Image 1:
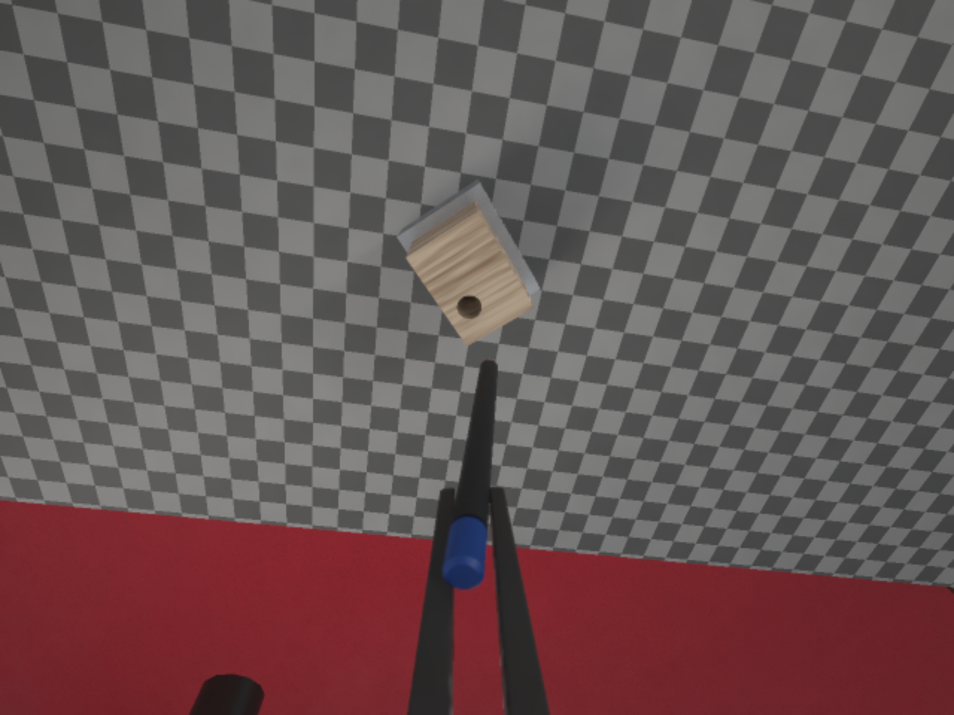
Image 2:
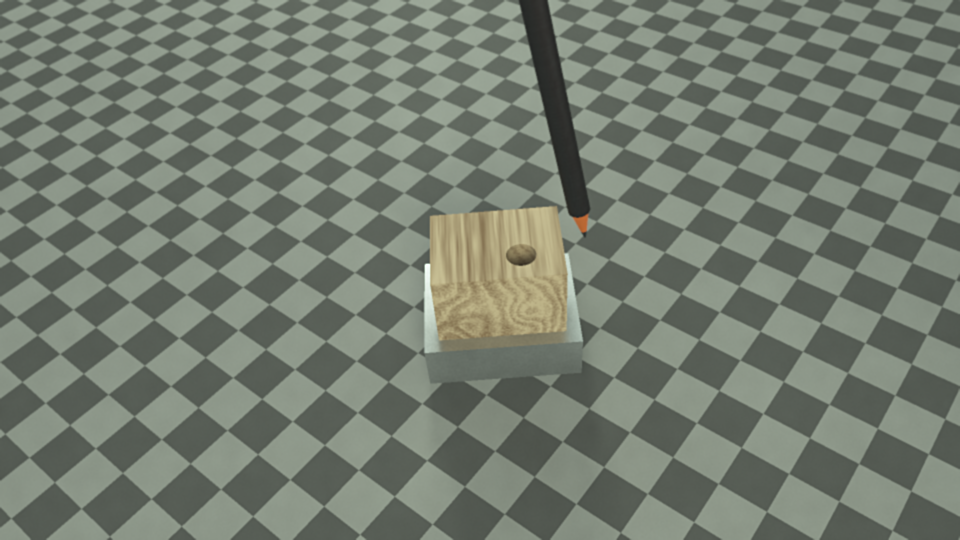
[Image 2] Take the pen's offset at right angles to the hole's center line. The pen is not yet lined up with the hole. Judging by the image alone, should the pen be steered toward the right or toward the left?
Toward the left
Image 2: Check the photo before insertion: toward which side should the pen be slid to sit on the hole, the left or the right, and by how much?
The left, 23 mm
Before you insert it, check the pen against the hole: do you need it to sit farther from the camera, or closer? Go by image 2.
Farther
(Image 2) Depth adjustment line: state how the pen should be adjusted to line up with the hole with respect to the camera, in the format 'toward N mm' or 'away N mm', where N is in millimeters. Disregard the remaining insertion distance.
away 1 mm
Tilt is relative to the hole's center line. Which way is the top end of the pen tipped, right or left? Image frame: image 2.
It's tipped left.
